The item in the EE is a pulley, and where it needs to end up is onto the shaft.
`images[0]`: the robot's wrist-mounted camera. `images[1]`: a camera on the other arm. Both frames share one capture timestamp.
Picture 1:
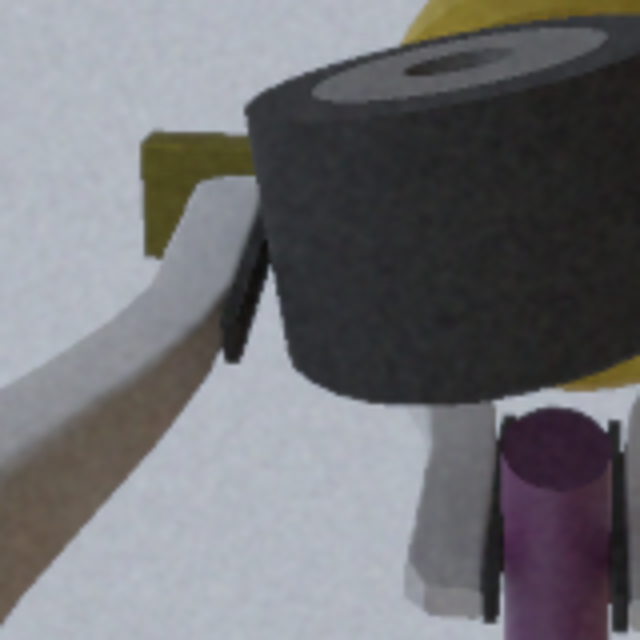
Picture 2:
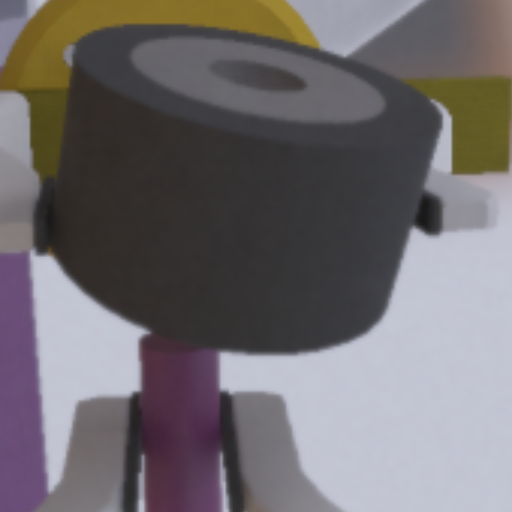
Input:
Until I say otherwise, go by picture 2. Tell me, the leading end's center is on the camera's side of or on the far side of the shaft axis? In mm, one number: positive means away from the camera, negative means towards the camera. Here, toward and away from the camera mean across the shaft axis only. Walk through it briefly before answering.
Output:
Picture 2: leading end at [218, 257], shaft at [178, 339]
Picture 1: leading end at [504, 303], shaft at [556, 446]
Let g be the gap along the axis, d the offset away from picture 2's camera, and s the offset to the right in picture 2
s ≈ 4.9 mm
In picture 2 it looks 8.9 mm out along the axis: 0.95 g + 0.31 d - 0.01 s = 8.9
In picture 1 it looks 11.1 mm out along the axis: 0.73 g - 0.68 d + 0.04 s = 11.1
Solving: g = 10.9 mm, d = -4.4 mm
=> -4.4
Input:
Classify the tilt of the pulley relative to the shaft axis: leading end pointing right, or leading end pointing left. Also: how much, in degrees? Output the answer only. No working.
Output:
Left, 11°
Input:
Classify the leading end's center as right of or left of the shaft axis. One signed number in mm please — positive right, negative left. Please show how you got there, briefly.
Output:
Leading end at [218, 257], shaft at [178, 339]
Gap along the axis ≈ 10.8 mm
Pushed straight on, it lands at [220, 351]
Its miss has a component of 41.7 px right
Scale that way ≈ 8.56 px/mm
Offset = 41.7 / 8.56 = 4.9 mm
=> 4.9
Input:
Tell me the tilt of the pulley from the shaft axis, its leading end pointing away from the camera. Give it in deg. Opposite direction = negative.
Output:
15
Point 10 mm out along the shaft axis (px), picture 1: [556, 348]
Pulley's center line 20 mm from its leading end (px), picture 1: [463, 80]
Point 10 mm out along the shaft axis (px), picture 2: [176, 257]
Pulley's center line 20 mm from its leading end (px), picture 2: [254, 91]
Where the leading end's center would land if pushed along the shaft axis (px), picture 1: [505, 406]
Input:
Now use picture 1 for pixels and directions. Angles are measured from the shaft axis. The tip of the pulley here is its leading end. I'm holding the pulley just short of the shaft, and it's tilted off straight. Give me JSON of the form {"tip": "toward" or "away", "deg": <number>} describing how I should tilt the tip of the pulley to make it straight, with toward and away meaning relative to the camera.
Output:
{"tip": "away", "deg": 16}
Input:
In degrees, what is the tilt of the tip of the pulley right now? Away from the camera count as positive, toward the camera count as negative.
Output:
-16°
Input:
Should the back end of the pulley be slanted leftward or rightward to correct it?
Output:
It should be slanted rightward.
